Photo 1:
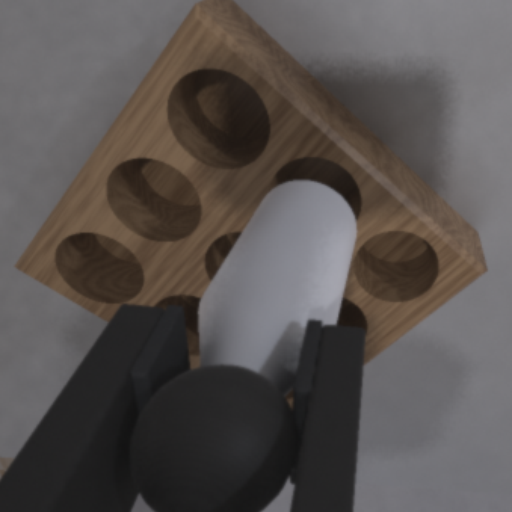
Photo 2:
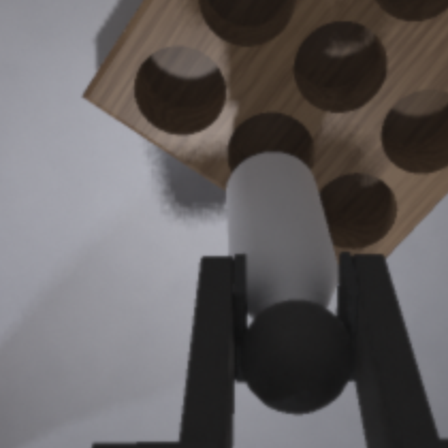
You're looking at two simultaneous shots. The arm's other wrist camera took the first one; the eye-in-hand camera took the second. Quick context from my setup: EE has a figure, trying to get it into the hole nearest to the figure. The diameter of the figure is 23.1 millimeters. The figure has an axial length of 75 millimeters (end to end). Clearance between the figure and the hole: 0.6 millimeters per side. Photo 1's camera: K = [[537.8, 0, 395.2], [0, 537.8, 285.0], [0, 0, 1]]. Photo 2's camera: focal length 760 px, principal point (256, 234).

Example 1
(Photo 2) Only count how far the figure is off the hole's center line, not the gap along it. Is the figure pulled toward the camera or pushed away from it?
pushed
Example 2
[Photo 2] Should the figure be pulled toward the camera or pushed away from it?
pulled
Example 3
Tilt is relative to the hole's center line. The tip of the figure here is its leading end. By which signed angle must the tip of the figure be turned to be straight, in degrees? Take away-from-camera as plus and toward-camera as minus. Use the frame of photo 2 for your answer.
+2.3°
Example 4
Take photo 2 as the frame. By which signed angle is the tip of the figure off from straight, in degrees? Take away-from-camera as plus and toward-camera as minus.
-2.3°
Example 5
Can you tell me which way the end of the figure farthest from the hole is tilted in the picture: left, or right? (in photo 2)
Right
